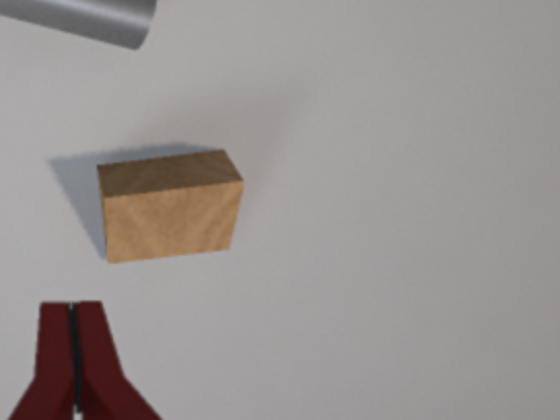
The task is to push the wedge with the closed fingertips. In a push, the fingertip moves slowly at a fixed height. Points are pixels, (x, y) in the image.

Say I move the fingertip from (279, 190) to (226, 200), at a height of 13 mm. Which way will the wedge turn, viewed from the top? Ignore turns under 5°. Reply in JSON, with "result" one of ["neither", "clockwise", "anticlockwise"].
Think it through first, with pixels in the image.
In the image, it goes mostly left.
The center of mass is at (167, 205). Projected to the push's height, it's at (169, 212).
The push's line passes through the center of mass.
Pushing left, through the center of mass, slides it with almost no turn.
Answer: {"result": "neither"}
